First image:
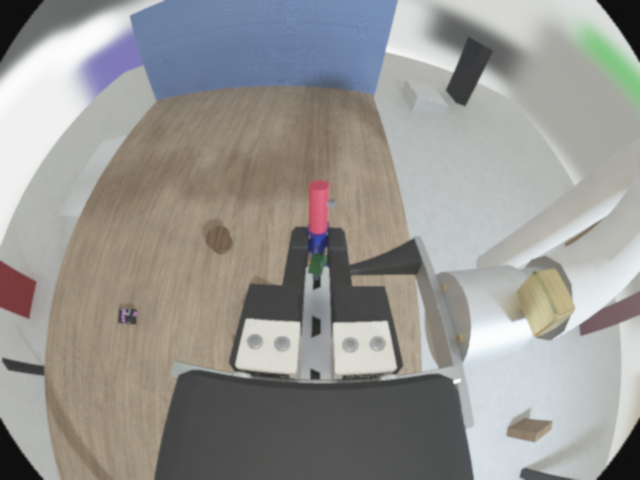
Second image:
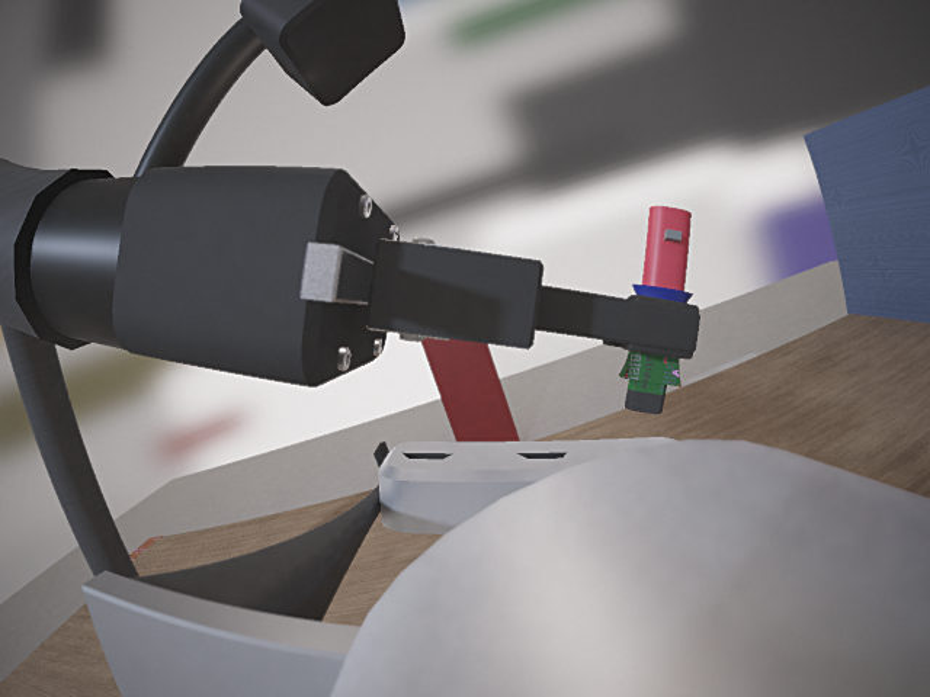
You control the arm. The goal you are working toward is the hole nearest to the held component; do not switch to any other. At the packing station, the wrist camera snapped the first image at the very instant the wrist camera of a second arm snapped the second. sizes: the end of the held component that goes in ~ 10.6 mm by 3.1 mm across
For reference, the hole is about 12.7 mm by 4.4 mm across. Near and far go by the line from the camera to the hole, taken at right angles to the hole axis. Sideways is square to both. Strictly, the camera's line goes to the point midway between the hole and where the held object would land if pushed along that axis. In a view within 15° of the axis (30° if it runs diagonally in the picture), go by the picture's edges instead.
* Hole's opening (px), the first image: (317, 281)
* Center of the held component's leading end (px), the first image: (317, 274)
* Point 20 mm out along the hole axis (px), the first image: (317, 259)
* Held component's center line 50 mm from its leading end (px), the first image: (319, 191)
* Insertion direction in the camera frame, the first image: [-0.02, 0.71, 0.70]
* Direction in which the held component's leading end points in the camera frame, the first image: [-0.02, 0.80, 0.60]
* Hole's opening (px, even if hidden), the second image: (652, 451)
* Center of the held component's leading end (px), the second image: (644, 411)
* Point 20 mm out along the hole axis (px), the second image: (657, 377)
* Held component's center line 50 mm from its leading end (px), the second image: (669, 222)
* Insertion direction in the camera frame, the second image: [0.00, 1.00, 0.07]
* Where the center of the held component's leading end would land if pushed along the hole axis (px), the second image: (641, 452)
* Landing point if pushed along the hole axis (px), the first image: (317, 285)
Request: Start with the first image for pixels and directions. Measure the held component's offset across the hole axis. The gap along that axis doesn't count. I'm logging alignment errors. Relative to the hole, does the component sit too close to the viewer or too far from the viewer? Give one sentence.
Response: It sits too close to the viewer.
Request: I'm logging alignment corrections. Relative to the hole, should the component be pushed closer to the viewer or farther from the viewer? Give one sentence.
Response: It should be pushed farther from the viewer.
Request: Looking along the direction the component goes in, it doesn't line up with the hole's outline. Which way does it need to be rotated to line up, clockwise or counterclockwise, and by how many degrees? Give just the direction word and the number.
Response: counterclockwise 11
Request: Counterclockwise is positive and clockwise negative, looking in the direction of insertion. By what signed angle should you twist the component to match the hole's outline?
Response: +11°
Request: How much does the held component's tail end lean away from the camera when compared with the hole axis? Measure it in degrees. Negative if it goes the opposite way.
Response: 8
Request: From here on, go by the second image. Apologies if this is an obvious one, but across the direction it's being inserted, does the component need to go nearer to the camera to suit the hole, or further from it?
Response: further
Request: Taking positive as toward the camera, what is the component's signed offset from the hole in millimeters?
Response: +1 mm
